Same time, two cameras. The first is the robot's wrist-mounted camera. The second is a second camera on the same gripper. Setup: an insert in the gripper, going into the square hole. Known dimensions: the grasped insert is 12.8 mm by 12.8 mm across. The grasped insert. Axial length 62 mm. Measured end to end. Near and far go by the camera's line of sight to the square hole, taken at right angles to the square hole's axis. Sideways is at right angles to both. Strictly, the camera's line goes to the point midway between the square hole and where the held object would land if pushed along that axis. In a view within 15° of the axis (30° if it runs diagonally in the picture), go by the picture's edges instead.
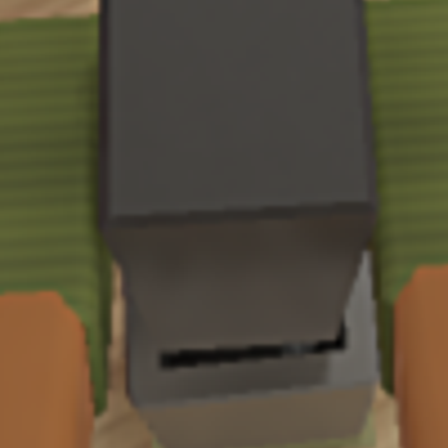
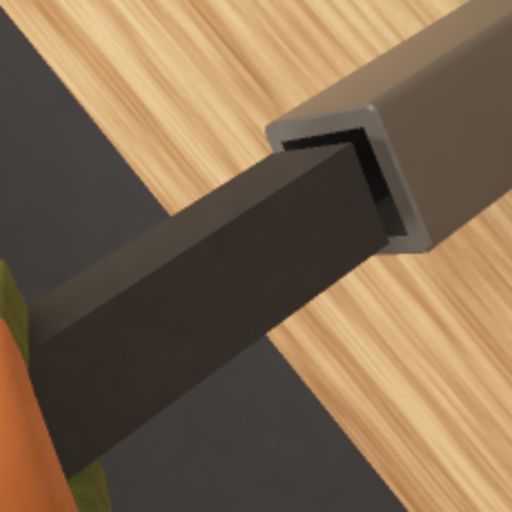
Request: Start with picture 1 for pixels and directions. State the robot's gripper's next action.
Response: Roll the insert 2 deg counterclockwise, as seen from its back end. Then guide it straight in.
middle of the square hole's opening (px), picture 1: (247, 259)
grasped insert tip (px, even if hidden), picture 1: (244, 252)
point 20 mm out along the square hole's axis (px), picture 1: (240, 209)
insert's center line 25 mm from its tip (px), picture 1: (241, 199)
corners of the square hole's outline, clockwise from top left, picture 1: (150, 171), (330, 153), (348, 350), (159, 370)
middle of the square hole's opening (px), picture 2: (342, 187)
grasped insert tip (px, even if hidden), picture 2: (331, 194)
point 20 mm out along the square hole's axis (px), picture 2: (227, 264)
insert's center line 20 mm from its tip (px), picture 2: (218, 271)
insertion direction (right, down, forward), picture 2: [0.77, -0.45, 0.45]
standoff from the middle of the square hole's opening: 2 mm
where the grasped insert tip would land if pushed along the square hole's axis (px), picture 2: (341, 188)
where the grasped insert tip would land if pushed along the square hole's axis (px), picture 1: (245, 256)
